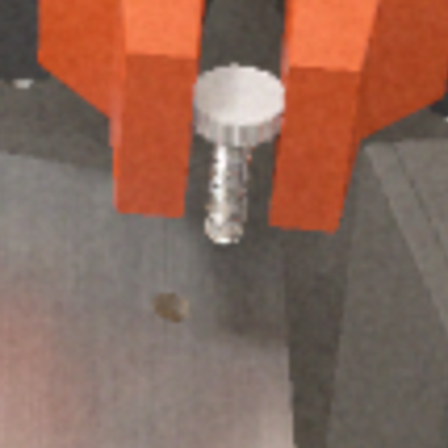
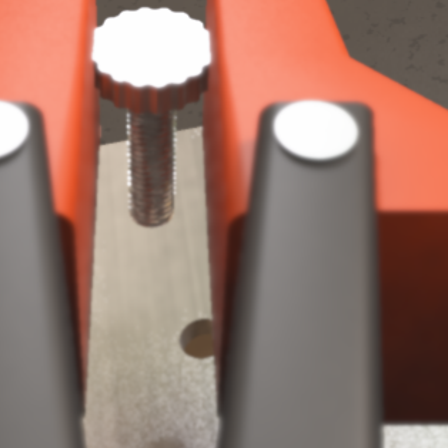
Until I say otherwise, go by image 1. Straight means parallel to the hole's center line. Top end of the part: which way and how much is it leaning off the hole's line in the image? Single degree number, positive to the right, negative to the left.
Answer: -10°

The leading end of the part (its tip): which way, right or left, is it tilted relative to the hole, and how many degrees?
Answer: Right, 10°

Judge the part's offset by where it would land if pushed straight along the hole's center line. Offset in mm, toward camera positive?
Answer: 2.3 mm

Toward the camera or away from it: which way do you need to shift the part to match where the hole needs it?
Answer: Away

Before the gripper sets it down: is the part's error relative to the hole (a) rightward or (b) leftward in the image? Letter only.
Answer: a
